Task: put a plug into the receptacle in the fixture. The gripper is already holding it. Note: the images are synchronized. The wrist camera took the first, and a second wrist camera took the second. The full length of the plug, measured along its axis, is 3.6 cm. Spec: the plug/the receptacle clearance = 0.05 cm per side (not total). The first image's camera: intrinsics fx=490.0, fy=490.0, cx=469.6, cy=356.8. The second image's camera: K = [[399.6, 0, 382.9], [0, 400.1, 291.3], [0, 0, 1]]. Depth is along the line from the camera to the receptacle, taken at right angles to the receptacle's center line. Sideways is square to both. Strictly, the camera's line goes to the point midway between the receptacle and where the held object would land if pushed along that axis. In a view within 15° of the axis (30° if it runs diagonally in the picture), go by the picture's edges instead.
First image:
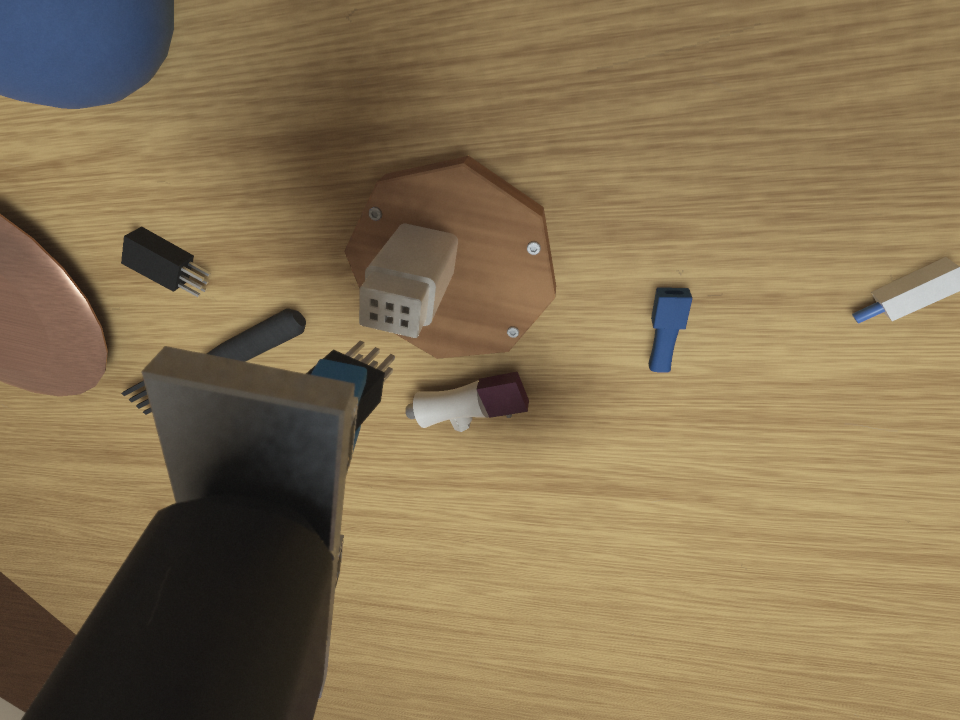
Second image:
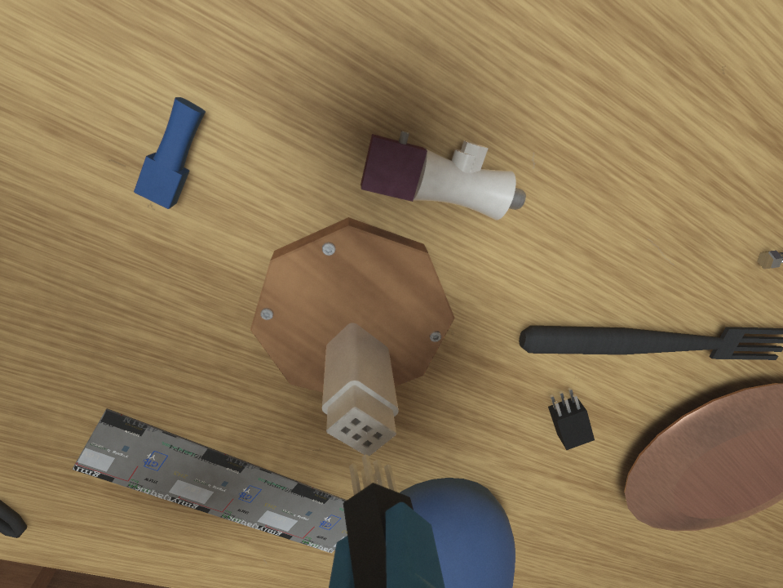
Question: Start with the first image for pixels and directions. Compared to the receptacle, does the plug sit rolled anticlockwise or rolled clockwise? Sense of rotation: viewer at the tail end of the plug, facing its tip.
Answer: clockwise

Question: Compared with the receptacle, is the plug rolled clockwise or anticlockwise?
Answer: clockwise

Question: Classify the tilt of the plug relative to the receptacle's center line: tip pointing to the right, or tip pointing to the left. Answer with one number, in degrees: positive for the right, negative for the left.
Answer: +11

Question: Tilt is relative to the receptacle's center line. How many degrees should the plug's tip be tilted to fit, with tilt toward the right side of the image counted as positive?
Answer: -11°

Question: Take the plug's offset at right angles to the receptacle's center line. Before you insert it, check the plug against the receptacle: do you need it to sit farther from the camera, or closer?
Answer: Closer
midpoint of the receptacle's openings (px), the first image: (389, 313)
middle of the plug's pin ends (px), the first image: (376, 356)
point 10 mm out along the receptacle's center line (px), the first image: (378, 330)
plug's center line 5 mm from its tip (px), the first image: (367, 365)
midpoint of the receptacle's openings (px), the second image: (361, 433)
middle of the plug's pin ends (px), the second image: (370, 465)
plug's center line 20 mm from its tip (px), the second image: (385, 536)
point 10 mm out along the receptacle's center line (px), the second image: (362, 458)
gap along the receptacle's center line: 16.5 mm
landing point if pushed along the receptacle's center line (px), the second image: (367, 423)
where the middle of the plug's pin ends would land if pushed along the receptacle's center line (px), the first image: (393, 326)
